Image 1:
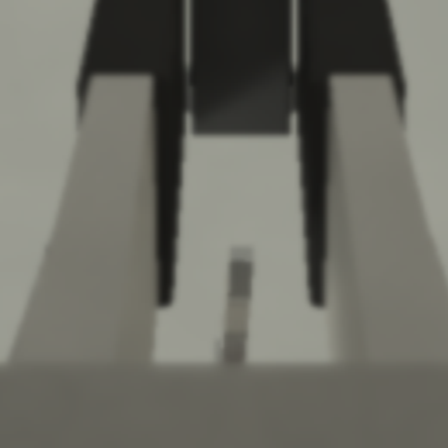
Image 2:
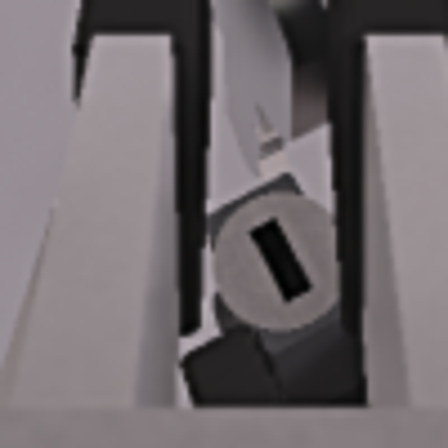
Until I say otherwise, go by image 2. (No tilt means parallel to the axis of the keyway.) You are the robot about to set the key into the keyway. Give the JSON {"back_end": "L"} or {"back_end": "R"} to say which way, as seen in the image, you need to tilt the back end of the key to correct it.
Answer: {"back_end": "L"}
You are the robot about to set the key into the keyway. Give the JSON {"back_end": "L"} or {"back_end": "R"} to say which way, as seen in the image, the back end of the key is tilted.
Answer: {"back_end": "R"}
